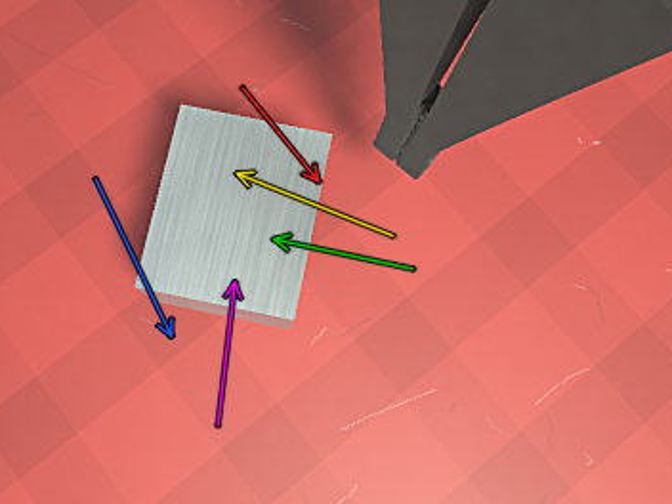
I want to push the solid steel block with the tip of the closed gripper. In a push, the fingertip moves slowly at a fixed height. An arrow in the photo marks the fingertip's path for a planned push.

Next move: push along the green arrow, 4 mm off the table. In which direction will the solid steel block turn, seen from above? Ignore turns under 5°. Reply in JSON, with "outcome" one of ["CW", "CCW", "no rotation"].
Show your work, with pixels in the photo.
The push goes from (413, 269) to (274, 239).
In the photo, it goes mostly left.
The center of mass is at (238, 223). Projected to the push's height, it's at (240, 232).
The push's line passes through the center of mass.
Pushing left, through the center of mass, slides it with almost no turn.
Answer: {"outcome": "no rotation"}
